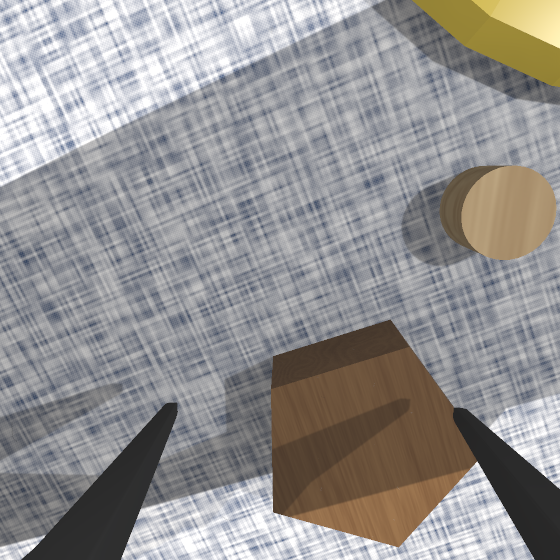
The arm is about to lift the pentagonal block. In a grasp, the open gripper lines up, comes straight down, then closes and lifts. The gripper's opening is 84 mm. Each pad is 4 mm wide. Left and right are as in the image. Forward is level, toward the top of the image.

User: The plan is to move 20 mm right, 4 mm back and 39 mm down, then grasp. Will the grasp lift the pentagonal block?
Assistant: Yes
